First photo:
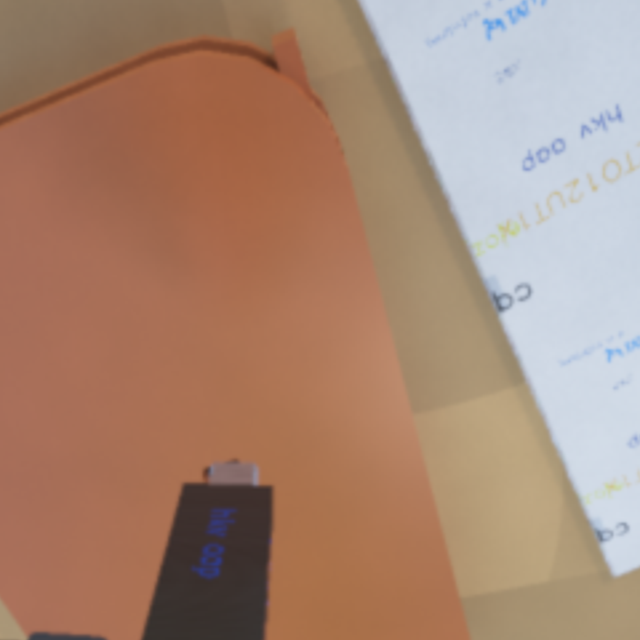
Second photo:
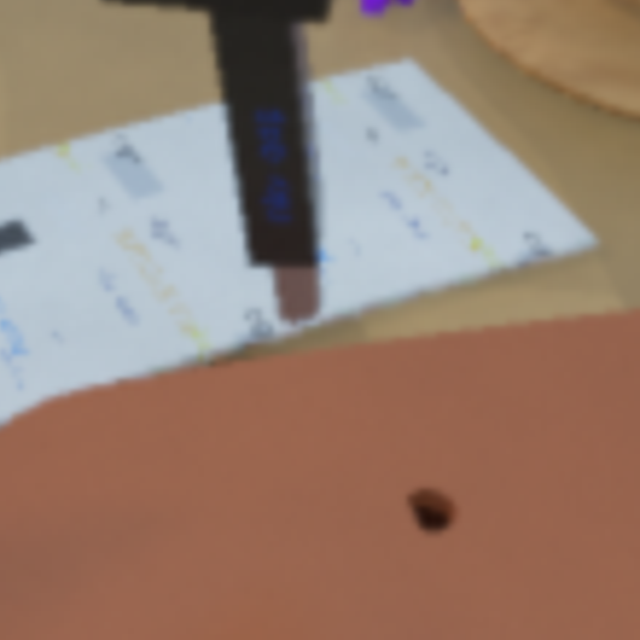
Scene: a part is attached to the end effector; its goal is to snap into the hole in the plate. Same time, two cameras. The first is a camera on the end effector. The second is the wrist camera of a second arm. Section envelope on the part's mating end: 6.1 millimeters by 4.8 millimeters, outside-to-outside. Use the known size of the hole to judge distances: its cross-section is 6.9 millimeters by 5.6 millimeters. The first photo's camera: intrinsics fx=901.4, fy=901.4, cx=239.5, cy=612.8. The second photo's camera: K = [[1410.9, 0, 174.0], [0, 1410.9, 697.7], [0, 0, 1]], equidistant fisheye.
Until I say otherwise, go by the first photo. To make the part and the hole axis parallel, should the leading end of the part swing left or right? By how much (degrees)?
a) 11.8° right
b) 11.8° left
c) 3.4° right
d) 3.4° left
d

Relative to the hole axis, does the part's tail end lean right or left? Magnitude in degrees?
3.4° left

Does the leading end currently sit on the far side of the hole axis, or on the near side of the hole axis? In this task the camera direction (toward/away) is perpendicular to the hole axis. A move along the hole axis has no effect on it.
near side

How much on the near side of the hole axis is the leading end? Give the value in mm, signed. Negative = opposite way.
19

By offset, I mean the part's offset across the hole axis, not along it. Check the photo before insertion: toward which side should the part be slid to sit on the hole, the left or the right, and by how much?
The left, 1 mm

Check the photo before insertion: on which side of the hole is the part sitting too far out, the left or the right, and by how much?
The right, 1 mm

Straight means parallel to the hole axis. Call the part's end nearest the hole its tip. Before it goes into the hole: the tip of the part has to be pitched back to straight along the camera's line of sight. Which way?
Toward the lens

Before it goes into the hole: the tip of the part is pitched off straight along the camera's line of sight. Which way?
Away from the lens

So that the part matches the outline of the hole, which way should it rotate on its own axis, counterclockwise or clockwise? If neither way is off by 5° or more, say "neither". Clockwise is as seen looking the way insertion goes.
counterclockwise

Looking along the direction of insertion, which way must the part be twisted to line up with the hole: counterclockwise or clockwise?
counterclockwise

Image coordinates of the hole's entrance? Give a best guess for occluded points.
[224, 474]

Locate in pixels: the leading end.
[234, 475]

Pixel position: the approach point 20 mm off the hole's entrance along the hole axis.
[221, 549]

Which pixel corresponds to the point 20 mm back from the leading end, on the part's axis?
[221, 555]

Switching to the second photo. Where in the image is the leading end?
[295, 306]

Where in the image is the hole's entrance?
[429, 510]

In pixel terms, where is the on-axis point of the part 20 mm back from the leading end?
[277, 164]

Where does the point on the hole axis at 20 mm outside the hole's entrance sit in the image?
[453, 397]

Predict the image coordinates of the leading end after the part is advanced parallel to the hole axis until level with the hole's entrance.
[281, 483]

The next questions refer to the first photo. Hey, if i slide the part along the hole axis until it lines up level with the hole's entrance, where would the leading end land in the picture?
[236, 365]
